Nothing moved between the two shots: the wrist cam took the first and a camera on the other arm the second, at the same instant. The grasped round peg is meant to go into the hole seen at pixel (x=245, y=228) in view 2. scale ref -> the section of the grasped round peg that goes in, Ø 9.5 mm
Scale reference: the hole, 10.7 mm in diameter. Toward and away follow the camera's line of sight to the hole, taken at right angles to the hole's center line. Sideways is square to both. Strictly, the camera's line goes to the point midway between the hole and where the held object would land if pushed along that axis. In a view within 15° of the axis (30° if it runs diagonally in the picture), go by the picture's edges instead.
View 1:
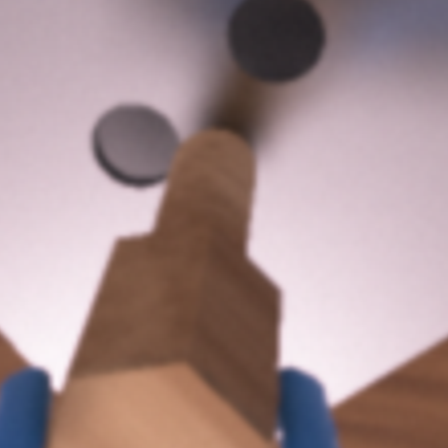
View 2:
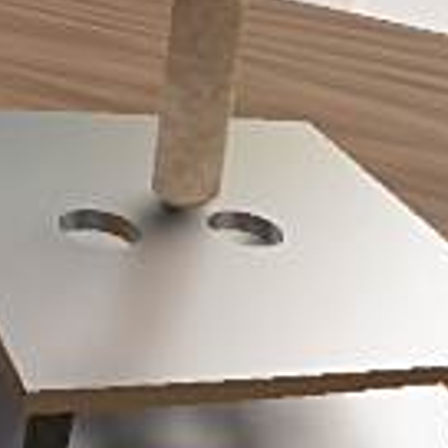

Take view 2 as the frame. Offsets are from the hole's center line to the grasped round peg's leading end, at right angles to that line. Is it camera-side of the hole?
No.

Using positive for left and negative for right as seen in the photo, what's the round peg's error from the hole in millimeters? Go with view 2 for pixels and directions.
+9.1 mm

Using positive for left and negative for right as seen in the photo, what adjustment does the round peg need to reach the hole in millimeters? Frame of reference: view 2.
-9.1 mm

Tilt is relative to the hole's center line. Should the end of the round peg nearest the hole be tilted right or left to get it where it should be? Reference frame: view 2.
left

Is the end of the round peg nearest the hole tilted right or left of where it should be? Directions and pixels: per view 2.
right

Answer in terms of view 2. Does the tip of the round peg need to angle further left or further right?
Further left
